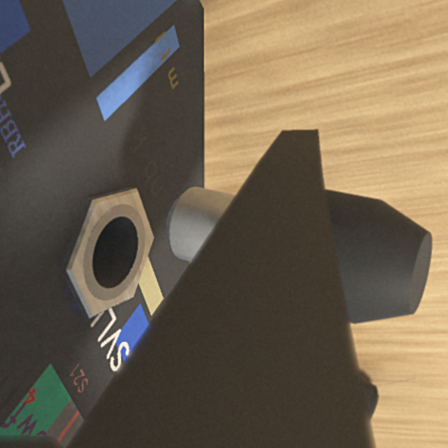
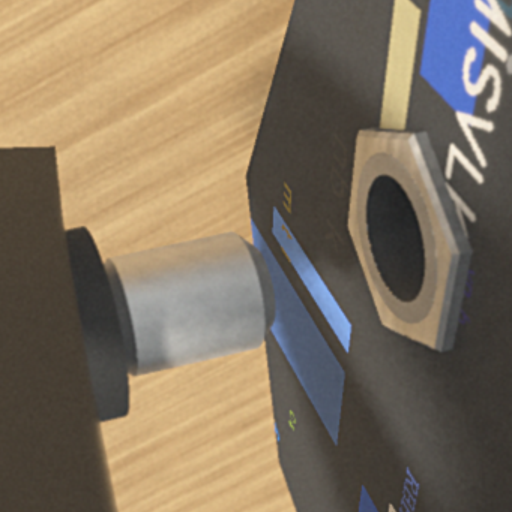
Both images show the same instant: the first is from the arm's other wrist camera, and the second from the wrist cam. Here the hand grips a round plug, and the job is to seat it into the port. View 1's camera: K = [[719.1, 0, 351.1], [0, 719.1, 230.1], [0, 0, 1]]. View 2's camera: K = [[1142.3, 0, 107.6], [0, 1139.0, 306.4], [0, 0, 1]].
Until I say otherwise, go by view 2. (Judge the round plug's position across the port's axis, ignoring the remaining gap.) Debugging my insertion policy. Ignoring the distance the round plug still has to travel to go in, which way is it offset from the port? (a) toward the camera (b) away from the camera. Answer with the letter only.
b
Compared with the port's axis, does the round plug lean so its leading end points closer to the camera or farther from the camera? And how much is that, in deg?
0°
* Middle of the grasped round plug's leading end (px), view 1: (180, 220)
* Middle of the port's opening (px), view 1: (116, 252)
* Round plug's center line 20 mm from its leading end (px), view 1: (312, 249)
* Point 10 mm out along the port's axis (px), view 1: (175, 266)
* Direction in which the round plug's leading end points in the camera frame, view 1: [-0.94, -0.19, 0.28]
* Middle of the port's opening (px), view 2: (394, 238)
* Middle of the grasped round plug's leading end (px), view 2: (260, 286)
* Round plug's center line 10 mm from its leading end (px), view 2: (148, 311)
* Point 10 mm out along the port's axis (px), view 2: (279, 264)
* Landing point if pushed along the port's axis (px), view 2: (368, 262)
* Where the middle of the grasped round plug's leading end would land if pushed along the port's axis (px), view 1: (119, 207)
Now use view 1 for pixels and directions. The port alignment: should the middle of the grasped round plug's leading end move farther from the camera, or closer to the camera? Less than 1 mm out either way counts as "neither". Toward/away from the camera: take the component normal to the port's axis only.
Farther
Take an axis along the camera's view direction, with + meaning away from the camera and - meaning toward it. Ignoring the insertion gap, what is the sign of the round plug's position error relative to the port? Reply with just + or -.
-
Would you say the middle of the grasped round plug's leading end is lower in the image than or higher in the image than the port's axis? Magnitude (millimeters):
6.4 mm higher
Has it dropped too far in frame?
No
